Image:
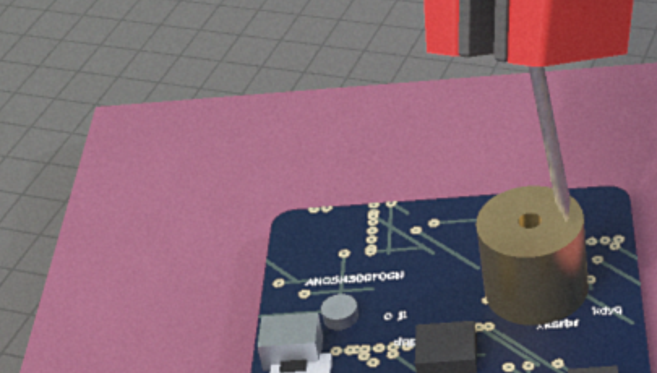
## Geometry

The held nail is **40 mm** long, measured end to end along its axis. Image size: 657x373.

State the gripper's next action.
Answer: Swing the held nail's back end 5° to the right and 13° toward the viewer, pivoting on its leading end. Shift the held nail 5.8 mm to the left and 2.3 mm away from the viewer. Then push it straight in.
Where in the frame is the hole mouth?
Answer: (529, 220)
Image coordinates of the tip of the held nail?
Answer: (566, 221)
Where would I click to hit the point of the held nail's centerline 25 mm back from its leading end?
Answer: (538, 77)
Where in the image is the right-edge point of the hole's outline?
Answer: (541, 219)
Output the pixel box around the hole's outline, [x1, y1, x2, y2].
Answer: [518, 212, 541, 228]
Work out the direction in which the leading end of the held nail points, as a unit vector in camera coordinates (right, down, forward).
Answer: [0.19, 0.90, 0.38]
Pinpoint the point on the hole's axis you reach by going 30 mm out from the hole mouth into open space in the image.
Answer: (514, 68)
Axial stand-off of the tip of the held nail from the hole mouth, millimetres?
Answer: 1.2 mm
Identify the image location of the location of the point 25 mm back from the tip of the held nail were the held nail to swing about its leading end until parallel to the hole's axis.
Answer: (556, 94)
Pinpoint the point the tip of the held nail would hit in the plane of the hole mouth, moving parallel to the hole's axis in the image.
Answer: (567, 226)
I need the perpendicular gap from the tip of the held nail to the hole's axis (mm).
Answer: 6.2 mm
